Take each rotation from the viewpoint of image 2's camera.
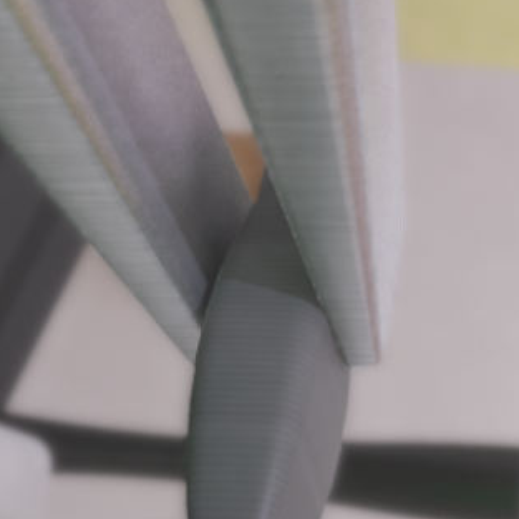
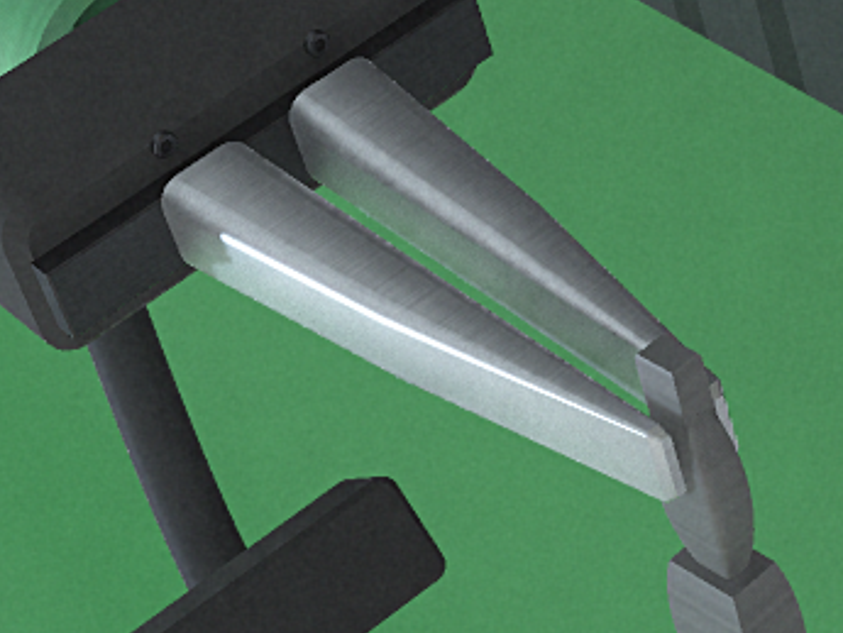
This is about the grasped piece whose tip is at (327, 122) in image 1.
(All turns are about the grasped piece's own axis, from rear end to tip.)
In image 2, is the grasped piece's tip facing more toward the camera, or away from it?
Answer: toward

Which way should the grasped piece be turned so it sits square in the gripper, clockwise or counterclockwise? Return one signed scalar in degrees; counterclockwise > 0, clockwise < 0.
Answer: -4
